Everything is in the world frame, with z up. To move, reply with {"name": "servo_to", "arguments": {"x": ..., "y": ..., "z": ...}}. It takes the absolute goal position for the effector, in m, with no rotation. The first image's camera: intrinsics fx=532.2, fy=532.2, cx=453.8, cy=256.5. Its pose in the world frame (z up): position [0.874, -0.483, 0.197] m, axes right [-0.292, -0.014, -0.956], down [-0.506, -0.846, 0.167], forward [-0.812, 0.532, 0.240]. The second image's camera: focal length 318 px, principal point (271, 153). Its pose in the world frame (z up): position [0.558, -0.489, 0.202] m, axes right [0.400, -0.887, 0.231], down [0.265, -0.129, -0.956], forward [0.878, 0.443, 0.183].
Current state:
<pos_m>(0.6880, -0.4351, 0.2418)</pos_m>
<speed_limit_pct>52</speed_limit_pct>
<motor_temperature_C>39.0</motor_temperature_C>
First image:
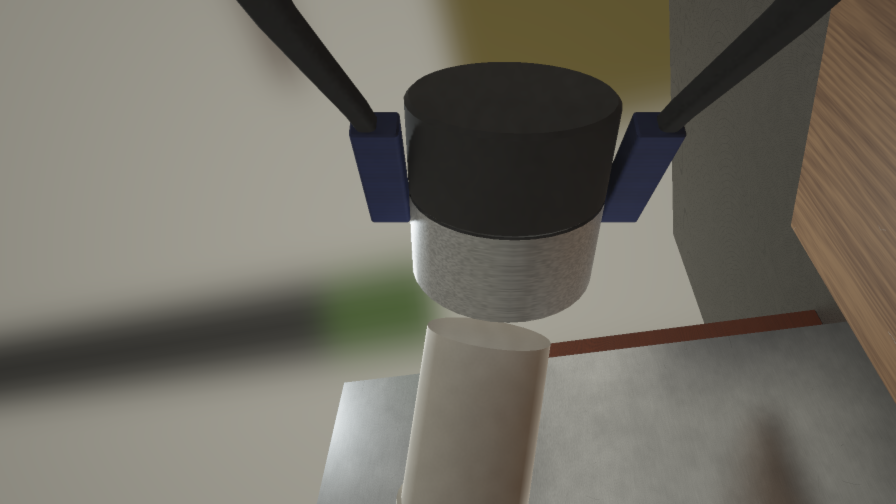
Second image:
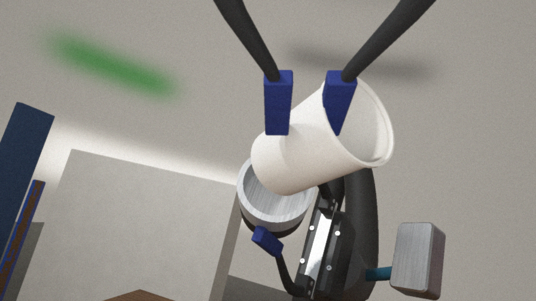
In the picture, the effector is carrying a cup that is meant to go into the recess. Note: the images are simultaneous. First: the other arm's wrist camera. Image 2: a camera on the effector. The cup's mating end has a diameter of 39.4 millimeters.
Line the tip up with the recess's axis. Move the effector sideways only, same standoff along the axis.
{"name": "servo_to", "arguments": {"x": 0.6871, "y": -0.4348, "z": 0.2394}}
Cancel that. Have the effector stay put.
{"name": "servo_to", "arguments": {"x": 0.6880, "y": -0.4351, "z": 0.2418}}
